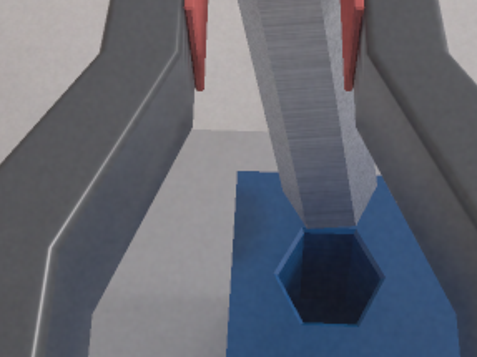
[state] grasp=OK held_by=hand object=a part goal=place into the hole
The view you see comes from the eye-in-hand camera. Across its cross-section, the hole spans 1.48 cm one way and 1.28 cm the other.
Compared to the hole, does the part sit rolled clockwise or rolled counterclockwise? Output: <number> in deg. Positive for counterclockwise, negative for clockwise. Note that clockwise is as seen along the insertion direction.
2
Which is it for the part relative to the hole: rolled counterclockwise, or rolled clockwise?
Counterclockwise
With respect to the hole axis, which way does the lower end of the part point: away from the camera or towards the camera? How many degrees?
Towards, 1°
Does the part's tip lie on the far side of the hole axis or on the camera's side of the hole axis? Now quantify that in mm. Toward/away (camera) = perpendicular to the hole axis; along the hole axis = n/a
Far side, 7.4 mm
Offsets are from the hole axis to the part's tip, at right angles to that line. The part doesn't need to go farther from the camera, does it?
No, it doesn't.
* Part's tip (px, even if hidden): (330, 191)
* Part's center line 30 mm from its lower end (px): (308, 66)
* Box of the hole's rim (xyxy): [280, 231, 378, 322]
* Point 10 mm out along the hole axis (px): (332, 244)
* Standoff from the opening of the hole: 10.3 mm
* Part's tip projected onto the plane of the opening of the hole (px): (327, 224)
